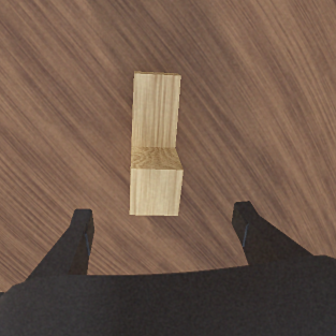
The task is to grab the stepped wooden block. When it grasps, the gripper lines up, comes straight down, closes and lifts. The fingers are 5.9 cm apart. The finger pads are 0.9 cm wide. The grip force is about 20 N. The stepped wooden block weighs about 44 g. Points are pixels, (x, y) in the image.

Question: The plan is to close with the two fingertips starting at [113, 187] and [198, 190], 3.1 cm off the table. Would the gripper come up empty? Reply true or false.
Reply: false
